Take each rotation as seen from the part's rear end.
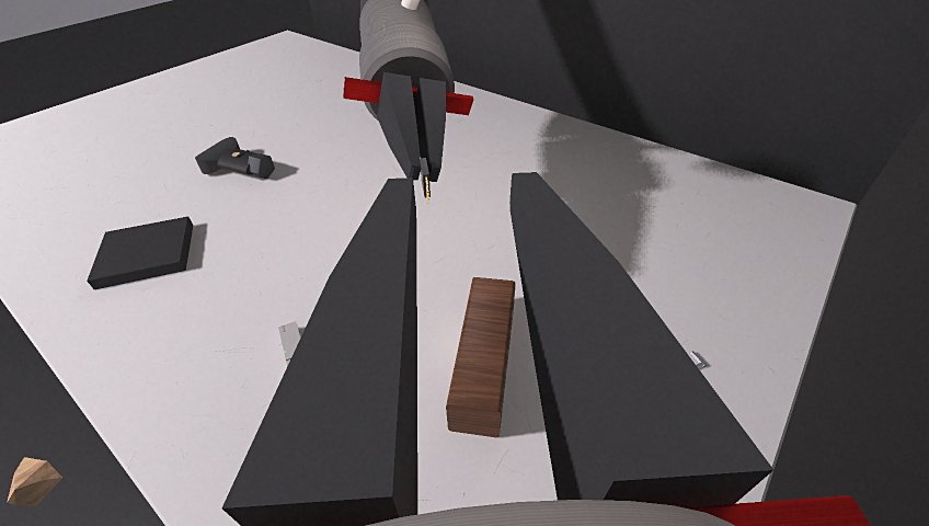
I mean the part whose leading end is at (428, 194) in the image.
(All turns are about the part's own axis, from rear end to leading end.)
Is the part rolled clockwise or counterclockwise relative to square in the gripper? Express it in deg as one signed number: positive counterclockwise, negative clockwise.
-15.4
